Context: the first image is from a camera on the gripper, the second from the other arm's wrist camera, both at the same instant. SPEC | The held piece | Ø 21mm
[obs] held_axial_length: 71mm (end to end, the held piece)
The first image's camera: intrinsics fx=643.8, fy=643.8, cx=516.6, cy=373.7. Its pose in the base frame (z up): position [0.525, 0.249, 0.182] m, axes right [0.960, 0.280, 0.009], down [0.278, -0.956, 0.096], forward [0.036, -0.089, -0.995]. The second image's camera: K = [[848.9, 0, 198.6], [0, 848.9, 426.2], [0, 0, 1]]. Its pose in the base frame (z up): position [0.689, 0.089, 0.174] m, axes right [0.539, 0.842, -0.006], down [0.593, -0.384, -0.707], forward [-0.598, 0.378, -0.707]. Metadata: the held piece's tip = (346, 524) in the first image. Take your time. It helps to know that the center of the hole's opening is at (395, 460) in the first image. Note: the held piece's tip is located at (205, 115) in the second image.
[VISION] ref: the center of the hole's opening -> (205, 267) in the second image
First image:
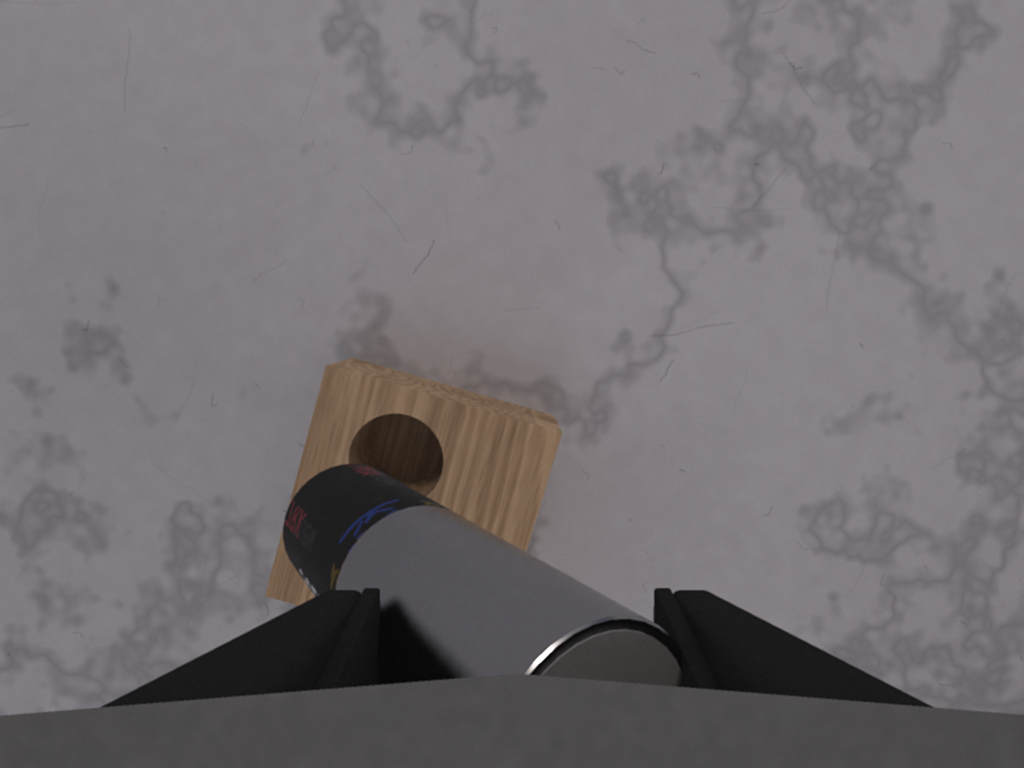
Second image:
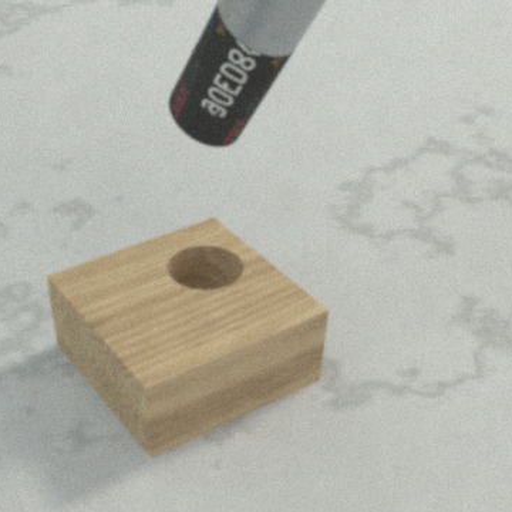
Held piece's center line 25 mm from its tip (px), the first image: (397, 570)
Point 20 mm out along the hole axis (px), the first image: (379, 481)
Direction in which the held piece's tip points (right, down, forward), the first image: [-0.51, -0.05, 0.86]
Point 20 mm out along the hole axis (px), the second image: (205, 208)
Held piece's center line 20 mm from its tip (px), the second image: (237, 58)
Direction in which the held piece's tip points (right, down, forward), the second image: [-0.39, 0.39, 0.83]
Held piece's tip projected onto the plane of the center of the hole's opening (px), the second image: (205, 267)
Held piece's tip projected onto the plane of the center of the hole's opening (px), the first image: (395, 460)
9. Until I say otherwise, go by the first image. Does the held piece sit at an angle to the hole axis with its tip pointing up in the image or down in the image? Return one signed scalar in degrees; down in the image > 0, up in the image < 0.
2
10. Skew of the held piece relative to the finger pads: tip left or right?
Left
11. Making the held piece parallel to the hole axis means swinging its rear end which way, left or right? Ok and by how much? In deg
30° left
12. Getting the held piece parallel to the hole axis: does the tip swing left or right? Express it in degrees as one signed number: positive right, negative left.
30
